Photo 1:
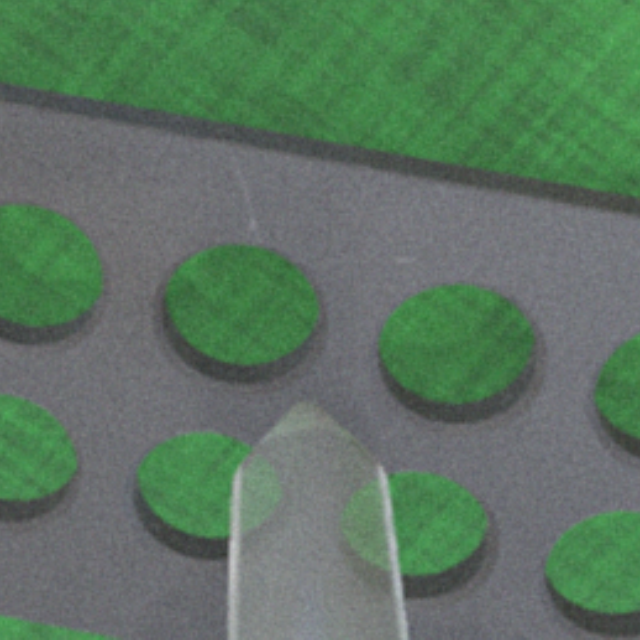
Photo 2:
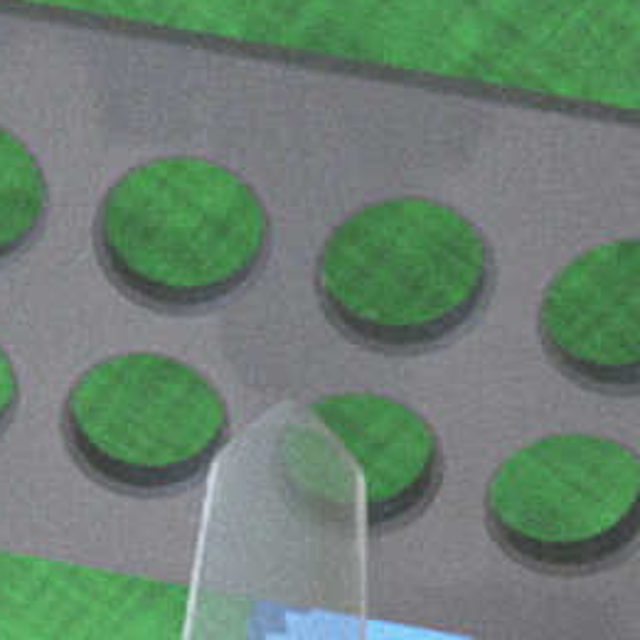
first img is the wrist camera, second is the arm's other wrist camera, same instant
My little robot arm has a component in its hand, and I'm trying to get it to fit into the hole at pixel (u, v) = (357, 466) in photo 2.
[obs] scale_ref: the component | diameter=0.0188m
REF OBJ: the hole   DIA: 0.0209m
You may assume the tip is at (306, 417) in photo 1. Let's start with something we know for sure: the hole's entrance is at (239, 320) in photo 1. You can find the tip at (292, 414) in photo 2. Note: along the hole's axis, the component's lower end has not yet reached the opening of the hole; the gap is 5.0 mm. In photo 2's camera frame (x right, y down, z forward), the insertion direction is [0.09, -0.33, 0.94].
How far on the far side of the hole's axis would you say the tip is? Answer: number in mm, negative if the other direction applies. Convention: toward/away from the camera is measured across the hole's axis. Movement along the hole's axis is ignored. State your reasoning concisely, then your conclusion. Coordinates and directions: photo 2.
Photo 2: tip at (292, 414), hole at (357, 466)
Photo 1: tip at (306, 417), hole at (239, 320)
Let g be the gap along the axis, d the offset away from photo 2's camera, and s the offset to the right in photo 2
s ≈ -7.8 mm
In photo 2 it looks -7.1 mm out along the axis: 0.57 g + 0.82 d + 0.03 s = -7.1
In photo 1 it looks 10.8 mm out along the axis: 0.5 g - 0.84 d + 0.21 s = 10.8
Solving: g = 5.0 mm, d = -11.8 mm
So: -11.8
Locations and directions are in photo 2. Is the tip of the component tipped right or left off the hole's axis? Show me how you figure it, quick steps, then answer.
Tip at (292, 414)
30 mm back along its center line: (281, 563)
If it were straight, that would be at (299, 564)
The difference has a component of 18.4 px left
At about 9.06 px/mm, that's 18.4 / 9.06 = 2.0 mm
Its rear end leans asin(2.0 / 30) = 4° that way, so its tip points right
So: Right
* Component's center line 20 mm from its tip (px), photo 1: (311, 512)
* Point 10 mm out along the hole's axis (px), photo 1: (233, 360)
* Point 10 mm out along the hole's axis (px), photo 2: (362, 512)
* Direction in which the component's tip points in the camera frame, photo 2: [0.15, -0.33, 0.93]
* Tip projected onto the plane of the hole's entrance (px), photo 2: (291, 392)
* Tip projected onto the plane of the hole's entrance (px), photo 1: (307, 395)
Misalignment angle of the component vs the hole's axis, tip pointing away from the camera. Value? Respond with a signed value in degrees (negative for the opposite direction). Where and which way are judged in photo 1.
0
